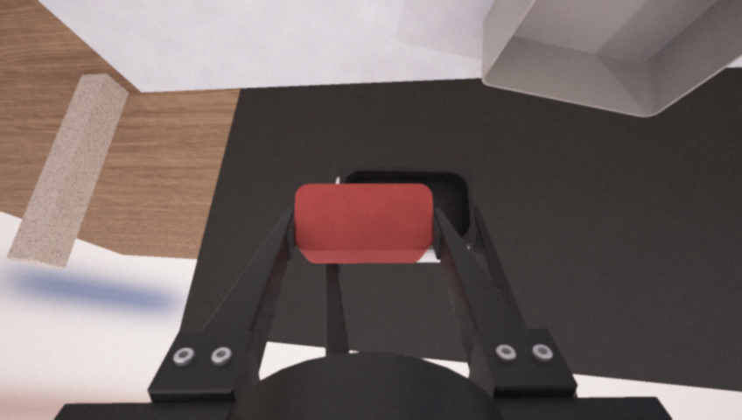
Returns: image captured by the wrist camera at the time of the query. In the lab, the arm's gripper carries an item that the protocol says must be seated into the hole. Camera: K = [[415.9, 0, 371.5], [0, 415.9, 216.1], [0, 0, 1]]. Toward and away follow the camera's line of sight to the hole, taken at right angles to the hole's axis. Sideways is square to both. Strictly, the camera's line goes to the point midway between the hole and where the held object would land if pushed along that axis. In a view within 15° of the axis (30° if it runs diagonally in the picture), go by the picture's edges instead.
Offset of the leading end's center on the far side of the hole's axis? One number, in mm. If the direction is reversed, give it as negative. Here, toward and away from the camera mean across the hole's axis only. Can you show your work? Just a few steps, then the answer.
Leading end at (364, 234), hole at (407, 204)
Gap along the axis ≈ 1.8 mm
Pushed straight in, it lands at (363, 235)
Its miss has a component of 45.1 px closer to the camera
Scale that way ≈ 2.13 px/mm
Offset = 45.1 / 2.13 = 21.2 mm
Answer: -21.2

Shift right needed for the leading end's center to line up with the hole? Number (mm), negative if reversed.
12.7

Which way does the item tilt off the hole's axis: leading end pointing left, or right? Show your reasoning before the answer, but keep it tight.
Leading end at (364, 234)
30 mm back along its center line: (364, 216)
If it were straight, that would be at (368, 216)
The difference has a component of 4.2 px left
At about 2.69 px/mm, that's 4.2 / 2.69 = 1.6 mm
Its back end leans asin(1.6 / 30) = 3° that way, so its leading end points right
Answer: right
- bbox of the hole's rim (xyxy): [343, 170, 471, 239]
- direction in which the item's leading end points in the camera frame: [-0.02, 0.26, 0.96]
